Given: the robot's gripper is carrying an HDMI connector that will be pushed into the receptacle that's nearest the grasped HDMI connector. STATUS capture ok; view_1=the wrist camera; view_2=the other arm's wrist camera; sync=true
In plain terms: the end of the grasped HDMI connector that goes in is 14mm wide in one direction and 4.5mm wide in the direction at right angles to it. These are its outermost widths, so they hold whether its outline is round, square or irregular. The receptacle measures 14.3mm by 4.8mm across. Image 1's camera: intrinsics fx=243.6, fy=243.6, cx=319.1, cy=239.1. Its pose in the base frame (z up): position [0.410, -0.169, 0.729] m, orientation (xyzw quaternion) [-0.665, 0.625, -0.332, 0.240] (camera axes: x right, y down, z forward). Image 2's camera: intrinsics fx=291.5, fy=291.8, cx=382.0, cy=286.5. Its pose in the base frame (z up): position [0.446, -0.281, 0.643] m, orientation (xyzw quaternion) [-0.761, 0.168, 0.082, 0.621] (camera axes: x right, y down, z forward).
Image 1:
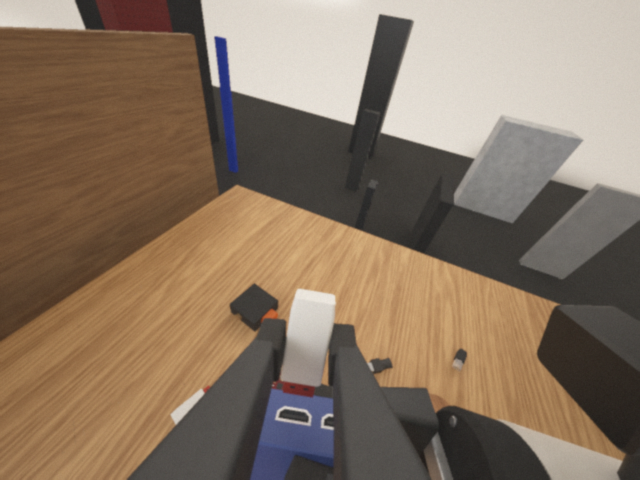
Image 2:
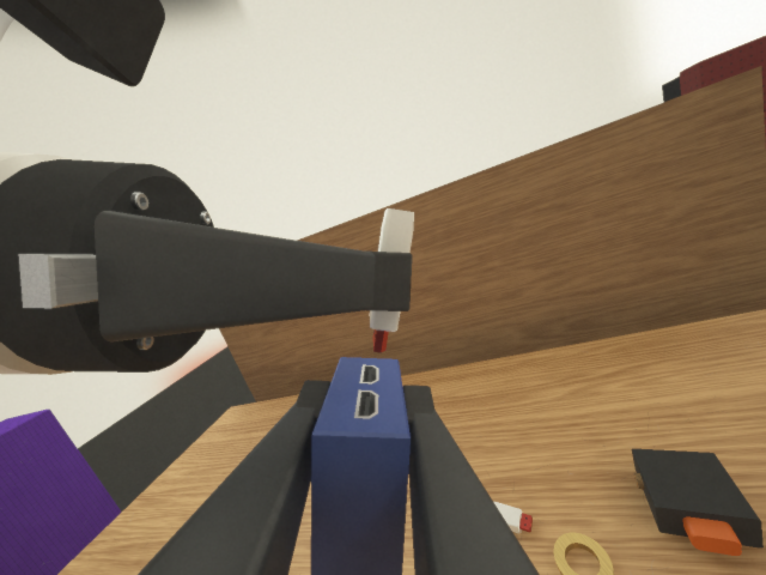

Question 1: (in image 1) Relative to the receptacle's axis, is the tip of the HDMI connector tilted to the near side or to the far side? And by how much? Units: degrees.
Near side, 5°

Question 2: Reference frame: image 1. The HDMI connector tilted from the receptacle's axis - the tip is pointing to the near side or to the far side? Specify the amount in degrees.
Near side, 5°

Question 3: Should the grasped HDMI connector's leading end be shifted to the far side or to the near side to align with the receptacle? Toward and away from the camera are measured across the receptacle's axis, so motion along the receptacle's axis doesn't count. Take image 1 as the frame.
Near side

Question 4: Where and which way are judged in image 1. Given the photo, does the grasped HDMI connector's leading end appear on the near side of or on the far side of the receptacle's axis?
Far side

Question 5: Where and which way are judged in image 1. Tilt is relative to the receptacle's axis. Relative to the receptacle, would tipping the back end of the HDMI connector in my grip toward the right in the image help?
No

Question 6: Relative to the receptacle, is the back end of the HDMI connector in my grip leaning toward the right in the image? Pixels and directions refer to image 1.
Yes

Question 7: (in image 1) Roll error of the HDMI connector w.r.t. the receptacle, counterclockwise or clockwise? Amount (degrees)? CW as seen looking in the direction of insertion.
Counterclockwise, 3°

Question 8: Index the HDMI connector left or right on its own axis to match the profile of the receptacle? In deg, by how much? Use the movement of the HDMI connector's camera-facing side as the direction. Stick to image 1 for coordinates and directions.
Left, 3°
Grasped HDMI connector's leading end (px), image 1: (298, 391)
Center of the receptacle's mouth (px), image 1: (294, 415)
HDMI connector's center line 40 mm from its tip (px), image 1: (312, 316)
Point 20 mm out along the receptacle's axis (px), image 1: (297, 384)
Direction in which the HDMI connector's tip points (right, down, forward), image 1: [-0.17, 0.96, 0.24]
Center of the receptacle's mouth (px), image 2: (370, 373)
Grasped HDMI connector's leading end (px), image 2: (379, 345)
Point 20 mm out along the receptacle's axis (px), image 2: (372, 323)
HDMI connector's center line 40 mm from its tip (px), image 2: (394, 239)
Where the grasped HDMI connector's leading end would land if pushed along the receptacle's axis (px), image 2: (377, 374)
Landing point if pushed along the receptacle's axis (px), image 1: (296, 409)

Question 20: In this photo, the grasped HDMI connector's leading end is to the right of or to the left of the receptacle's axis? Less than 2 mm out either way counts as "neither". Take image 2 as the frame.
Right

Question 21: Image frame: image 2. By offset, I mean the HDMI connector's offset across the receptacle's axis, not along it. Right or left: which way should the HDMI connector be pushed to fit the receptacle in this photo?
It should be pushed to the left.
